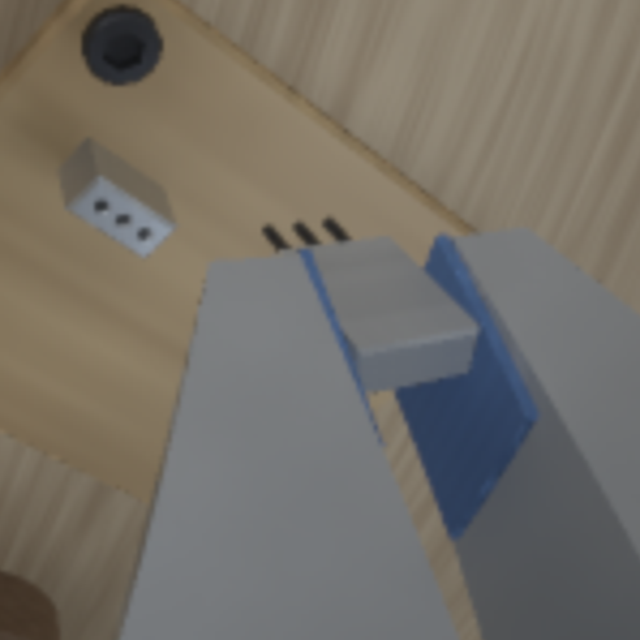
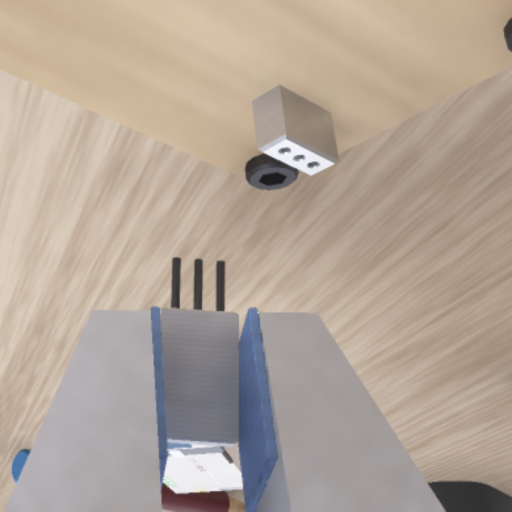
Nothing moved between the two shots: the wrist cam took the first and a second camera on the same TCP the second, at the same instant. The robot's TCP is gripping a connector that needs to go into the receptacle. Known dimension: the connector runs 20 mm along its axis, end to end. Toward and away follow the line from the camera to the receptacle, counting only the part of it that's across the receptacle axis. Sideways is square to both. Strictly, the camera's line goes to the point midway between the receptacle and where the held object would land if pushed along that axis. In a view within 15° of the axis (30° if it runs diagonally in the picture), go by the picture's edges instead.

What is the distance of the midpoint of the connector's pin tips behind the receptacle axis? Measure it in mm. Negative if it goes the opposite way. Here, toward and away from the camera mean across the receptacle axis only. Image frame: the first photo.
-0.3

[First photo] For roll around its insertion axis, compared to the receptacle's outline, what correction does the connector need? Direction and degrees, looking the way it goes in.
Clockwise 38°

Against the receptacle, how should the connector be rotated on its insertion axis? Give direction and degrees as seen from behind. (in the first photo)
Clockwise 38°

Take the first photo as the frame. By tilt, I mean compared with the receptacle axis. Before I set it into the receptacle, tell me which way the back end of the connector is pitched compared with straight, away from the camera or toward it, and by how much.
Toward the camera by 5°

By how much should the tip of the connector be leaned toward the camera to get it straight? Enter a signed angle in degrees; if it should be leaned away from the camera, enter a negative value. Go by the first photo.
5°
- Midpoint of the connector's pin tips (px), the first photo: [298, 226]
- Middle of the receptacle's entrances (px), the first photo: [123, 221]
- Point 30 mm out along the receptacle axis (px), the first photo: [191, 474]
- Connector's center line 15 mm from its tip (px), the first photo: [382, 322]
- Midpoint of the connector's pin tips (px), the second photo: [198, 260]
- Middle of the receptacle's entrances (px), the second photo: [299, 158]
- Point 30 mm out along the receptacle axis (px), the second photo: [336, 417]
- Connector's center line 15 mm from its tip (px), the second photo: [196, 392]
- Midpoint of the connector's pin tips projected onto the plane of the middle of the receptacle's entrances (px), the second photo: [193, 181]
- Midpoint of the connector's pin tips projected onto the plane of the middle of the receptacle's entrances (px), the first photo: [262, 159]
